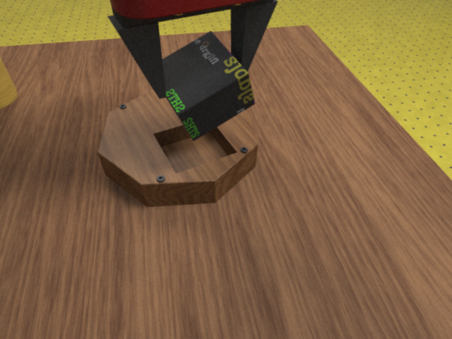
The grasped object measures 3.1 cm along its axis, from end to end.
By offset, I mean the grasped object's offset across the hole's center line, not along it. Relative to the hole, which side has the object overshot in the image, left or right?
Right
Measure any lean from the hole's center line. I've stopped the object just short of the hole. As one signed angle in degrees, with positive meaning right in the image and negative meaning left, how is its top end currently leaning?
-15°
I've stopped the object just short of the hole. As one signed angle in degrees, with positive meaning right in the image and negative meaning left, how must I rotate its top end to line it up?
15°
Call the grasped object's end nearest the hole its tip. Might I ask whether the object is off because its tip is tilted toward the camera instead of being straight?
No
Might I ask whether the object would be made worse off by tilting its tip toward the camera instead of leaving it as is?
No
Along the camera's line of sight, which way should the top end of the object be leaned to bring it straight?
Away from the camera
